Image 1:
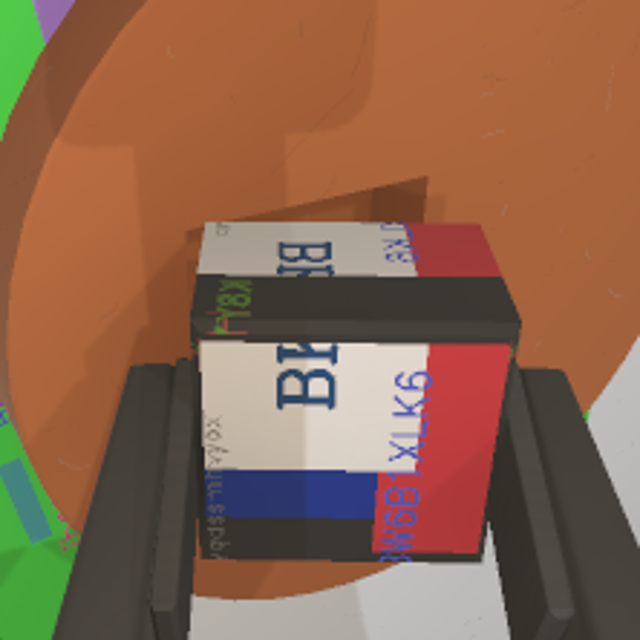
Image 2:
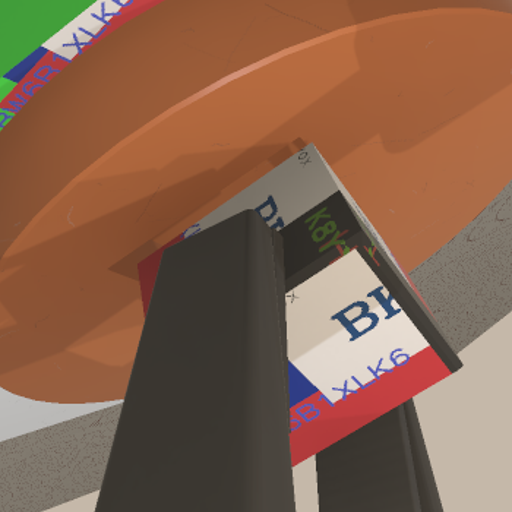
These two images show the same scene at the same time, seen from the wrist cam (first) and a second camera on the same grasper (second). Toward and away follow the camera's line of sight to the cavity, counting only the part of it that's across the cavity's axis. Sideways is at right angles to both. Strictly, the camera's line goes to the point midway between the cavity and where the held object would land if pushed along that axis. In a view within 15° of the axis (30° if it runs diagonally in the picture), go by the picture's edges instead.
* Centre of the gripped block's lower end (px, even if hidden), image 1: (336, 334)
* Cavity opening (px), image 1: (309, 320)
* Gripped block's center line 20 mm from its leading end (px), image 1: (346, 442)
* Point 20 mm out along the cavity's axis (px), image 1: (404, 407)
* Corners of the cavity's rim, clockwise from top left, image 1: (185, 230), (428, 175), (406, 390), (195, 461)
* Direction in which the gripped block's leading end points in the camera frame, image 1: [0.02, -0.50, 0.86]
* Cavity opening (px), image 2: (245, 235)
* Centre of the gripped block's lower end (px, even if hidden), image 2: (276, 264)
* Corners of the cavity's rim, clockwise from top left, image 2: (106, 269), (299, 136), (360, 207), (206, 307)
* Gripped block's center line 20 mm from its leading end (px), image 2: (313, 358)
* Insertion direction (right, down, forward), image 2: [-0.42, -0.81, 0.41]
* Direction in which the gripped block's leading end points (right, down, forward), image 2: [-0.19, -0.59, 0.79]
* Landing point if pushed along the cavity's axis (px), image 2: (256, 226)
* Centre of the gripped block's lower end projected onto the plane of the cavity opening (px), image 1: (305, 306)

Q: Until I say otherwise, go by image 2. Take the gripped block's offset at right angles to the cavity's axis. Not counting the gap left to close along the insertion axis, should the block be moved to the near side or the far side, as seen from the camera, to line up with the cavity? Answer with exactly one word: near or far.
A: far

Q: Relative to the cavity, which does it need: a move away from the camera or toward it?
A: away

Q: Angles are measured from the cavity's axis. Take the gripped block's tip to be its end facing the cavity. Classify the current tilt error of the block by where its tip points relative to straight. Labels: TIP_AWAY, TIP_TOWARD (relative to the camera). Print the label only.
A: TIP_AWAY

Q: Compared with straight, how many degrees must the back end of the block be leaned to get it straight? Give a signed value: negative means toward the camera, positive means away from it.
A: +29°

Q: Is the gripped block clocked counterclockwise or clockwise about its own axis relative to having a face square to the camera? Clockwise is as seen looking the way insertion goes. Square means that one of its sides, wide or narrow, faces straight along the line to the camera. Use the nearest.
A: Counterclockwise

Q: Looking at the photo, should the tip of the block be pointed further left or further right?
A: It should be pointed further left.

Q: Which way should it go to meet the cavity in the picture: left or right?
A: Left

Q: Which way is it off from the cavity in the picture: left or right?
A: Right

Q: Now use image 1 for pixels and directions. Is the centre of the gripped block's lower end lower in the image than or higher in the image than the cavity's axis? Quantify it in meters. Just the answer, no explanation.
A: Higher, 0.001 m
